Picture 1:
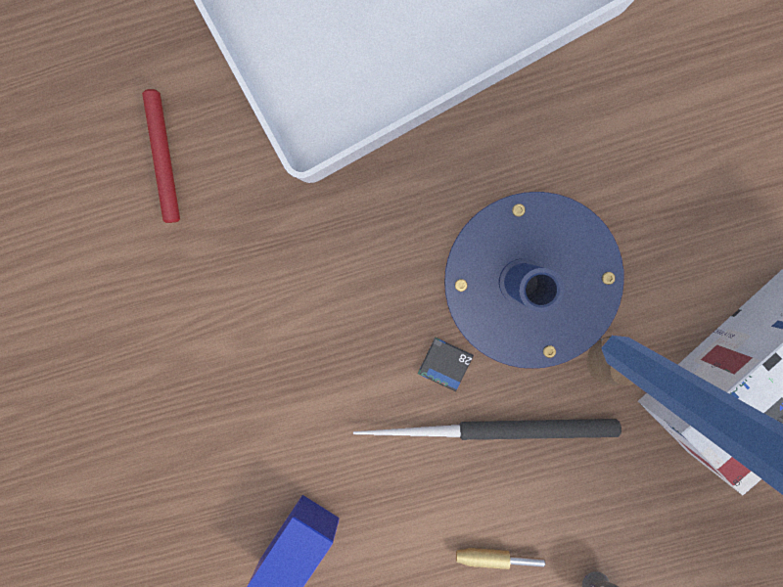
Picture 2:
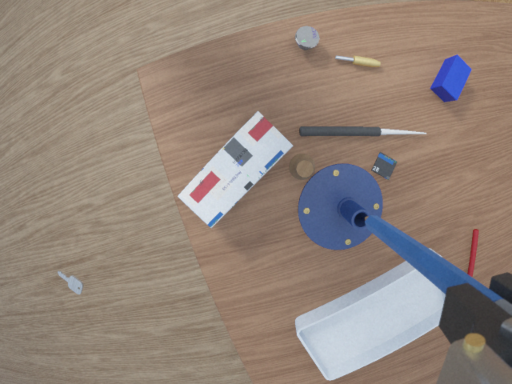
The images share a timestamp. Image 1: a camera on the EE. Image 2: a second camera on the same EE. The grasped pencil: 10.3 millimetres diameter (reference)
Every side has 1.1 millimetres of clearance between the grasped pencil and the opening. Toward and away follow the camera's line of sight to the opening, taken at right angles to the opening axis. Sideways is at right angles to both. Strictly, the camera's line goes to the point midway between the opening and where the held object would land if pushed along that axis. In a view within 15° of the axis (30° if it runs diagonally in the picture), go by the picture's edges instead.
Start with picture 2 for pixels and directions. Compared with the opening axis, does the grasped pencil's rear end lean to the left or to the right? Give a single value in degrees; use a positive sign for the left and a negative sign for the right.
0.7

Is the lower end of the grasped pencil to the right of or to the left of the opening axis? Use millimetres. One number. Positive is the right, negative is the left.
-12

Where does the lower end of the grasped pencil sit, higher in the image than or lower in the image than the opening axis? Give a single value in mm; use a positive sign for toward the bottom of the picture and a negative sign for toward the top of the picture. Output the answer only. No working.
-13

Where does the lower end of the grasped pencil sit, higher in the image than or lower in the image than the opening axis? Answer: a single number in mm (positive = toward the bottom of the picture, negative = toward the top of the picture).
-13

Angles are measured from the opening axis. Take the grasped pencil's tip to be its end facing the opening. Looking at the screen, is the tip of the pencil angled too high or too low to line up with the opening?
Too low
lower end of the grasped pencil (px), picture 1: [602, 340]
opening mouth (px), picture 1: [541, 290]
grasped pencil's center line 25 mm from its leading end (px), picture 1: [633, 360]
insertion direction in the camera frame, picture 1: [0.04, -0.11, 0.99]
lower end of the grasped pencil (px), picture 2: [365, 217]
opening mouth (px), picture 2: [361, 220]
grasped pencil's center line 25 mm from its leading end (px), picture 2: [378, 227]
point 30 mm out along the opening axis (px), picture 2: [374, 231]
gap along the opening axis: 38 mm
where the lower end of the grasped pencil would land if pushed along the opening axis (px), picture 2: [349, 204]
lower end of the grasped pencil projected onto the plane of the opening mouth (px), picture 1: [569, 322]

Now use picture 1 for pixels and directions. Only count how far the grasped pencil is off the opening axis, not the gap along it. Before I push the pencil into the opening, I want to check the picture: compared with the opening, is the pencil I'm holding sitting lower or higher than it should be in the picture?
lower
